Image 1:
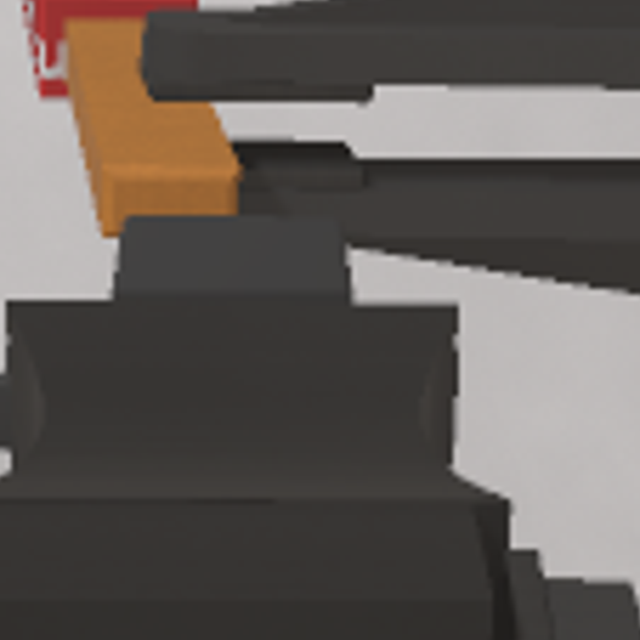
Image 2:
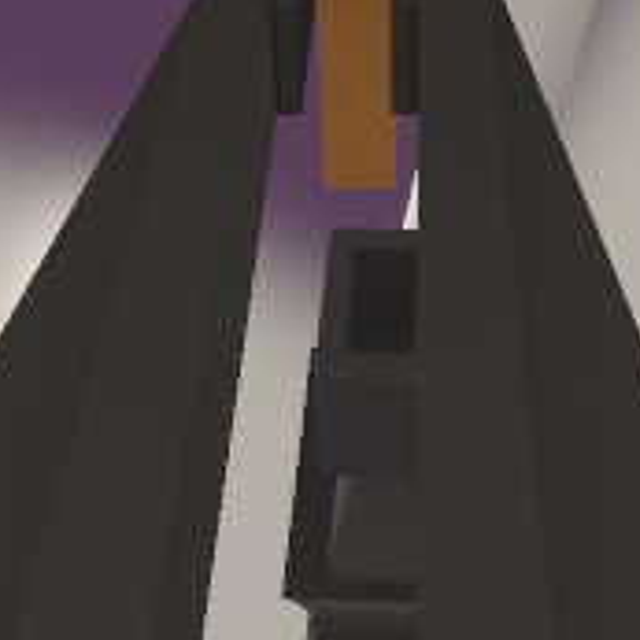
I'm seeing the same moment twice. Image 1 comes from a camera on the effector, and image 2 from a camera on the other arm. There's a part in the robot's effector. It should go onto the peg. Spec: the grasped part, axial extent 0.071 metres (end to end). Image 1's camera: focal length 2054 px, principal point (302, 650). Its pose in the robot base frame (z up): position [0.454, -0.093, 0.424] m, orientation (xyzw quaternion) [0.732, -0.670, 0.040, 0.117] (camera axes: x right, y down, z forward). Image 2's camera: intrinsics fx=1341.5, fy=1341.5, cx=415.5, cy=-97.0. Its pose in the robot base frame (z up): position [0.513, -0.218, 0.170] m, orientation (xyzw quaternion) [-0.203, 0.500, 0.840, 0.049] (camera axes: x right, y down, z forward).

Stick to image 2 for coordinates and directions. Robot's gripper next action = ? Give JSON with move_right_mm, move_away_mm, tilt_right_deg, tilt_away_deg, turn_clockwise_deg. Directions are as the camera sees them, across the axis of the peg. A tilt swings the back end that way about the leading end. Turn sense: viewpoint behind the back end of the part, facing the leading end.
{"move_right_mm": -1.7, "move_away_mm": 3.5, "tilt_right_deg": 0, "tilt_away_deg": -7, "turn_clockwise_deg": 2}
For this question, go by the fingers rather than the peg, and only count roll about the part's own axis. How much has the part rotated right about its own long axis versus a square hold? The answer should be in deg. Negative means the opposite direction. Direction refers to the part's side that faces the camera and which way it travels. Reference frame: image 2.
0
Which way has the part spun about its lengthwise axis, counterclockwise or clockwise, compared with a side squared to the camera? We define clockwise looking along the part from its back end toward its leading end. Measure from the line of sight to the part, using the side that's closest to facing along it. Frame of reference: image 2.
Counterclockwise
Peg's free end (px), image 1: (171, 205)
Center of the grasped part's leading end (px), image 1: (232, 288)
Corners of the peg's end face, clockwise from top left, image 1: (112, 177), (231, 179), (228, 231), (112, 231)
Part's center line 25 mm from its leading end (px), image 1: (232, 412)
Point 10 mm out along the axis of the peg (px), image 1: (184, 243)
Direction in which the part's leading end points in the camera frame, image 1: [-0.03, -0.50, 0.87]
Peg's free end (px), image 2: (362, 152)
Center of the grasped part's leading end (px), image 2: (383, 298)
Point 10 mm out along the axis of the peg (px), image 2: (364, 230)
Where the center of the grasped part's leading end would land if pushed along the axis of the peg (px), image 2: (381, 176)
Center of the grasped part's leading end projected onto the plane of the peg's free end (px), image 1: (209, 225)
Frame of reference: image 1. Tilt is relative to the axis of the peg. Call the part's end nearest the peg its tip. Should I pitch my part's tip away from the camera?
No.
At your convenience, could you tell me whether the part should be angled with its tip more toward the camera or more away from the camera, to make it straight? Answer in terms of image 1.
Toward
